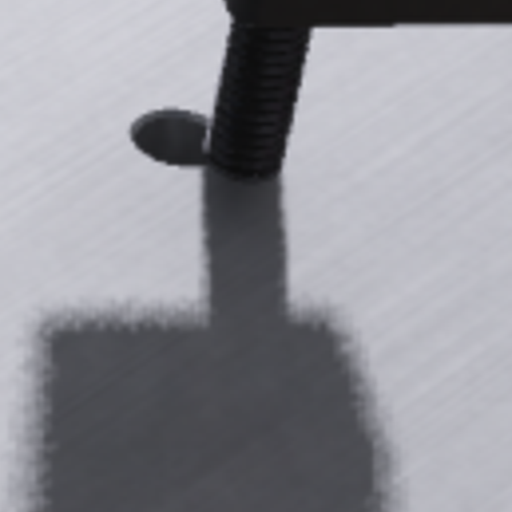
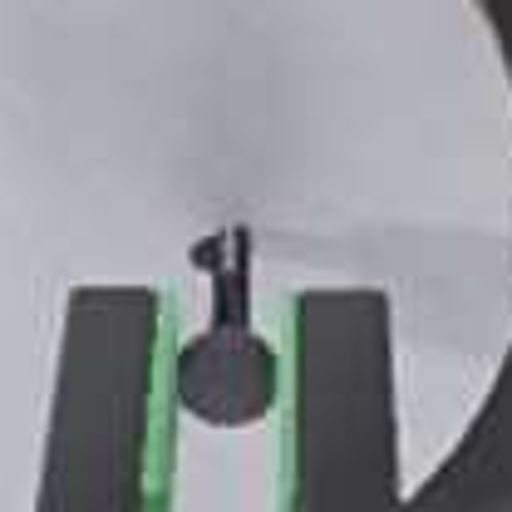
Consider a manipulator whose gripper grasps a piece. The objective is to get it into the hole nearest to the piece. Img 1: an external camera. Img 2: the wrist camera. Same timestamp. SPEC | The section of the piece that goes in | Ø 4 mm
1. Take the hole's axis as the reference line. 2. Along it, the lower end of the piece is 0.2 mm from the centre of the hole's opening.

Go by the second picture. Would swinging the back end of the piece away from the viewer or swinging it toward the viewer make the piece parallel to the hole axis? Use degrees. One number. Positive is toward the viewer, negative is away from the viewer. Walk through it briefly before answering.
If it were straight, the piece would be seen about 37° from end-on
It's seen about 35° from end-on
Its back end leans 37 - 35 = 2° toward the viewer, so its tip points away from the viewer
Answer: -2
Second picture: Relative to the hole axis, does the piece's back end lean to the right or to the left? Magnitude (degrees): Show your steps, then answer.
Tip at (233, 237)
20 mm back along its center line: (228, 361)
If it were straight, that would be at (227, 368)
The difference has a component of 0.6 px to the right
At about 10.81 px/mm, that's 0.6 / 10.81 = 0.1 mm
Its back end leans asin(0.1 / 20) = 0° that way
Answer: 0°
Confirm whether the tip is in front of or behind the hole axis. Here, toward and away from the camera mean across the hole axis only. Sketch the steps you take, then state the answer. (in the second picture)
The second picture: tip at (233, 237), hole at (210, 255)
The first picture: tip at (242, 161), hole at (180, 137)
Let g be the gap along the axis, d the offset away from the second picture's camera, and s the offset to the right in the second picture
s ≈ 2.2 mm
In the second picture it looks -2.0 mm out along the axis: 0.61 g + 0.79 d - 0.01 s = -2.0
In the first picture it looks -0.6 mm out along the axis: 0.83 g - 0.14 d - 0.54 s = -0.6
Solving: g = 0.3 mm, d = -2.7 mm
Answer: In front
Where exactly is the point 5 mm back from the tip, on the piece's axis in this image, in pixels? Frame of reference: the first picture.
(260, 77)
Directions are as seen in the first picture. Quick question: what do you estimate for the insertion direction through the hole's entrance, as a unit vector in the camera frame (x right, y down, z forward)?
[-0.08, 0.86, 0.51]
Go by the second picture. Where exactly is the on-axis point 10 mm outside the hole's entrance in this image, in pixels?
(206, 318)
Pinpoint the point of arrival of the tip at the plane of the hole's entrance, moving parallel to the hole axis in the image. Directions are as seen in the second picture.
(233, 236)
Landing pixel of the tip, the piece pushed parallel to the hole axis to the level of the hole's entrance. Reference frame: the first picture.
(241, 165)
